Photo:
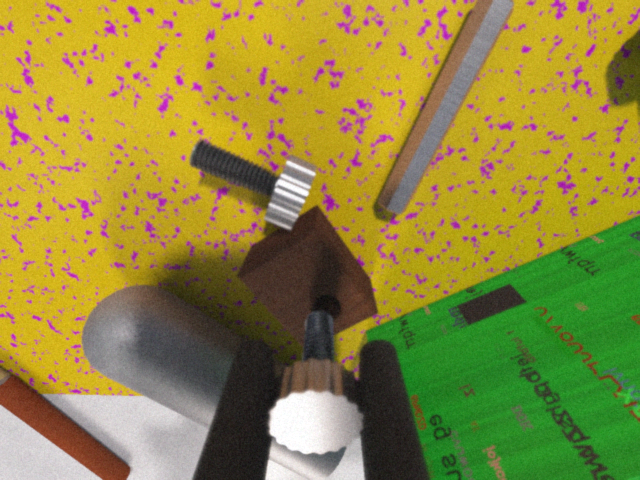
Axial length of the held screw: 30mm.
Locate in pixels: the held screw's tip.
[319, 320]

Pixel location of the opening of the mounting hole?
[326, 308]

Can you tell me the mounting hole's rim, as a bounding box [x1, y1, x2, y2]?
[312, 296, 340, 319]

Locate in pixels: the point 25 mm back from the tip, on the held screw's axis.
[316, 401]

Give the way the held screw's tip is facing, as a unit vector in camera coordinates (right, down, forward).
[0.00, -0.42, 0.91]

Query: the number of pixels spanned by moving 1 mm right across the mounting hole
3.4

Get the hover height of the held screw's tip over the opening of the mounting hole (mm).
3.0 mm

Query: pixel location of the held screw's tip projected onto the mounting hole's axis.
[326, 315]

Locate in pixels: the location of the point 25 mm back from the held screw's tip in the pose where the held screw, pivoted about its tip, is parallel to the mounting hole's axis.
[316, 401]

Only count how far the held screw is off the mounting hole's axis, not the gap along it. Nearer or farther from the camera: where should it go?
nearer

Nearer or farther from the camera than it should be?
farther

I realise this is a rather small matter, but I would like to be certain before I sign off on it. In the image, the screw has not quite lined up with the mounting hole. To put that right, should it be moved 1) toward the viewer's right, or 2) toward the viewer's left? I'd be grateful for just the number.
1

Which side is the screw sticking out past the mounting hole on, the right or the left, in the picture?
left
